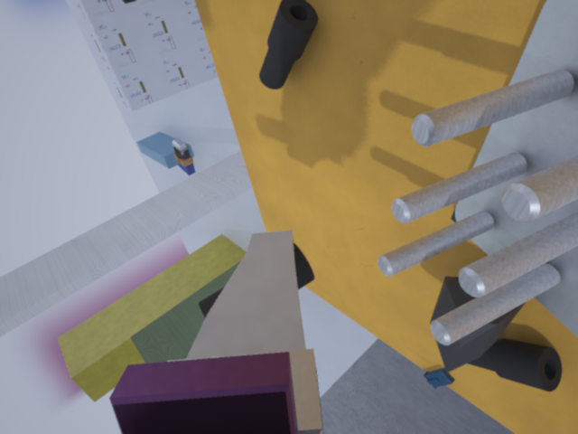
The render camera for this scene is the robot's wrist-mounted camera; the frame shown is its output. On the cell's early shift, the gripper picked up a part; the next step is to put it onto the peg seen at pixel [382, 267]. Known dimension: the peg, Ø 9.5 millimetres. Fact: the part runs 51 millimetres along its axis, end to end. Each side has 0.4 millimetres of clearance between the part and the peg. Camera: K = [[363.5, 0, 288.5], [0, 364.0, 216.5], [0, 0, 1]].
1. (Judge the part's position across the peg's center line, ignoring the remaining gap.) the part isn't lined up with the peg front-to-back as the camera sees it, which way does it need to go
forward, toward the camera
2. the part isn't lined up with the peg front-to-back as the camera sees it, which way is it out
back, away from the camera
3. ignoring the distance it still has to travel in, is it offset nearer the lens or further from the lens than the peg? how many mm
further from the lens, 28.5 mm
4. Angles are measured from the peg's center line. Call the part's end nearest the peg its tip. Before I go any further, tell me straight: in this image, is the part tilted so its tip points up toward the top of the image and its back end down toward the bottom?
Yes
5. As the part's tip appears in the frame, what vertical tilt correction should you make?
Tip tilted down
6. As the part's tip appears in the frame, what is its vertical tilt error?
Tip tilted up
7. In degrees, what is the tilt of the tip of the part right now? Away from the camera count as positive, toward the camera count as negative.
-5°
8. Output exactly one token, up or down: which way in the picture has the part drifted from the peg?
up
